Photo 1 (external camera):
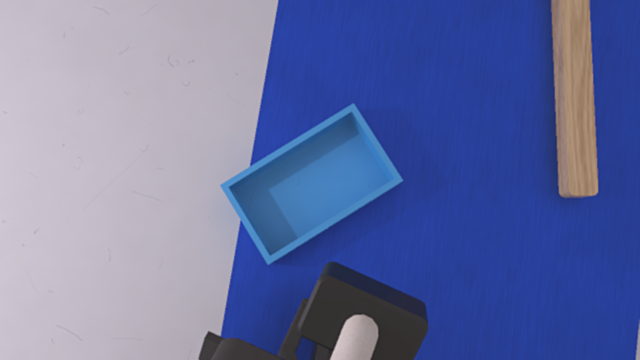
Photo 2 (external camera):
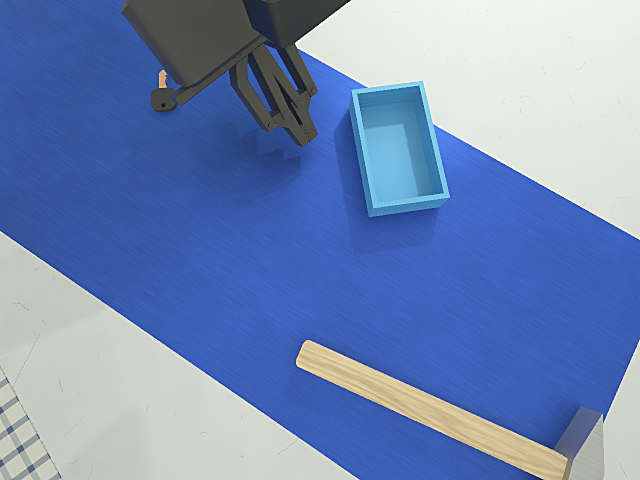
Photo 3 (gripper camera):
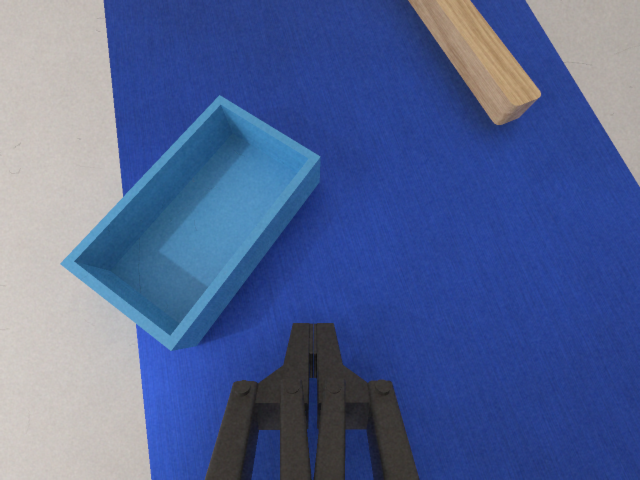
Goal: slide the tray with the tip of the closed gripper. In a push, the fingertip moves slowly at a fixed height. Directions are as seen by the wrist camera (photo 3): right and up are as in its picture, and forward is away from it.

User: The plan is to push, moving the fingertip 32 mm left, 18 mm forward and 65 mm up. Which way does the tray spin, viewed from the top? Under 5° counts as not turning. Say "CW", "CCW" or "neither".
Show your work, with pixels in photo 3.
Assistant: The push goes from (313, 335) to (246, 185).
In photo 3, it goes mostly up.
The center of mass is at (210, 219). Projected to the push's height, it's at (203, 212).
The push's line passes right of the center of mass.
Pushing up, right of the center of mass, turns it counterclockwise.
Answer: CCW

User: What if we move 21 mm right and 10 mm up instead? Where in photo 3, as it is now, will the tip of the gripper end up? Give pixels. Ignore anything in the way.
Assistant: (363, 311)

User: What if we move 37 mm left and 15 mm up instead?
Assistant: (224, 298)

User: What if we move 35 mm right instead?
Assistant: (396, 335)
